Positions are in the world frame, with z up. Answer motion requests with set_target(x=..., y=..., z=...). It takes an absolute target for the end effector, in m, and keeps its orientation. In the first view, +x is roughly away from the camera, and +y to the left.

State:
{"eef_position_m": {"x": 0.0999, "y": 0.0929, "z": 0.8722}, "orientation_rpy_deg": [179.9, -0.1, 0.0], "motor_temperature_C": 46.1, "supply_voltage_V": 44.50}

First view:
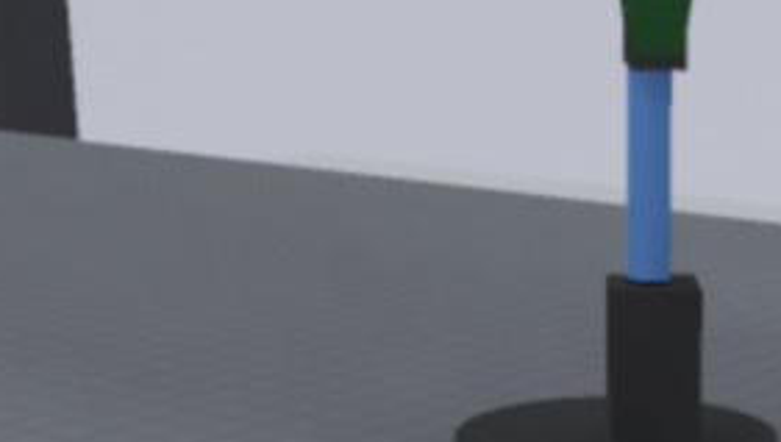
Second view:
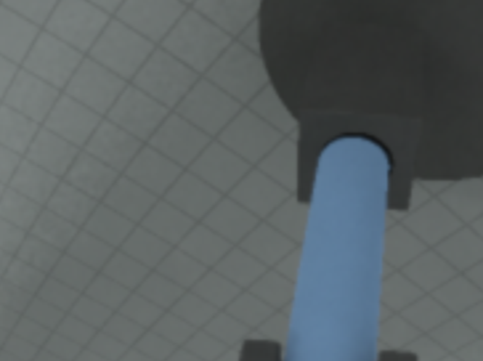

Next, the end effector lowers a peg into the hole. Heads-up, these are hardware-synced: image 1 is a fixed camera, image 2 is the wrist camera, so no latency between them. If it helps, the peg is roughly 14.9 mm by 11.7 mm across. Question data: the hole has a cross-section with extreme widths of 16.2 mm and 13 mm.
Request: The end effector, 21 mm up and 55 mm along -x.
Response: set_target(x=0.0449, y=0.0929, z=0.8932)
